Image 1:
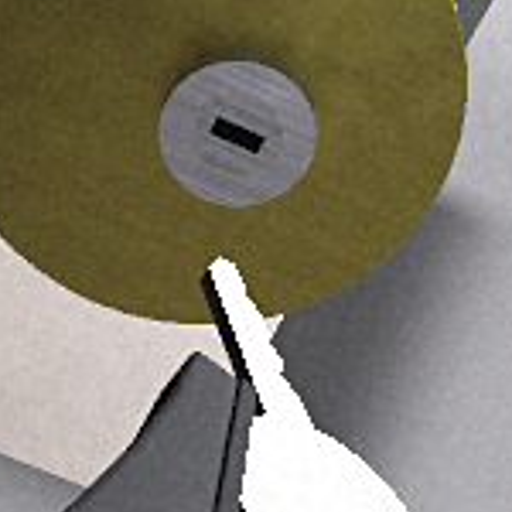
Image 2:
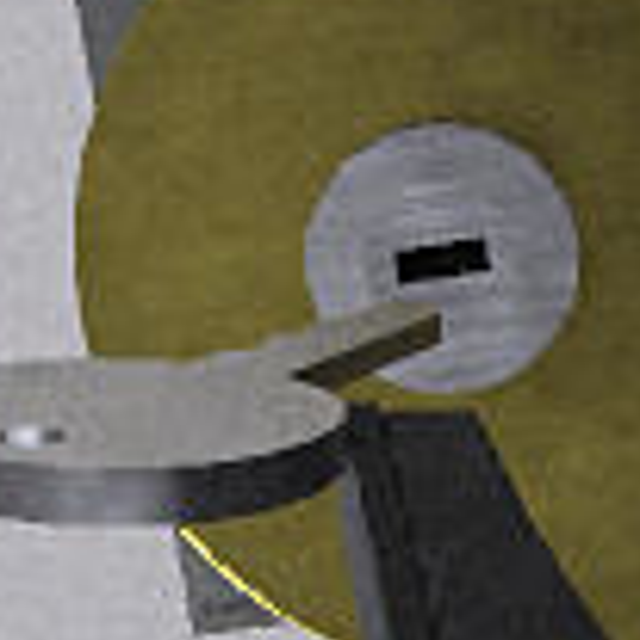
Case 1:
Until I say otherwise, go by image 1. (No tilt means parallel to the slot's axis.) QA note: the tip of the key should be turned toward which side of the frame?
Right
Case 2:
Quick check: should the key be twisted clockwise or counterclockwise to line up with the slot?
counterclockwise
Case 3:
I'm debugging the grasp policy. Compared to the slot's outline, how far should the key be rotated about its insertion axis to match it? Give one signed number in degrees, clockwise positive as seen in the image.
-11°
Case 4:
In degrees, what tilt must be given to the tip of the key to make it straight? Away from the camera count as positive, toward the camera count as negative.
+13°
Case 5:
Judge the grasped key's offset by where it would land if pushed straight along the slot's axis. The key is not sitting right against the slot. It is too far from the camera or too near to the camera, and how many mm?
Too far from the camera, by 2.7 mm.
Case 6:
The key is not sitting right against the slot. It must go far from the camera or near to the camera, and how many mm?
Near to the camera, by 2.7 mm.
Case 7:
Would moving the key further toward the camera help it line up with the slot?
Yes
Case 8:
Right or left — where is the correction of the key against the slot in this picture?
Right
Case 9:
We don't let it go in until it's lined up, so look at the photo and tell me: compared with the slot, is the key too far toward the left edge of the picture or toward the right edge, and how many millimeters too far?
Toward the left edge, 1.0 mm
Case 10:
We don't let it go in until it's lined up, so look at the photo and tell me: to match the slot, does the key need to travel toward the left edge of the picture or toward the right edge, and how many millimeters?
Toward the right edge, 1.0 mm
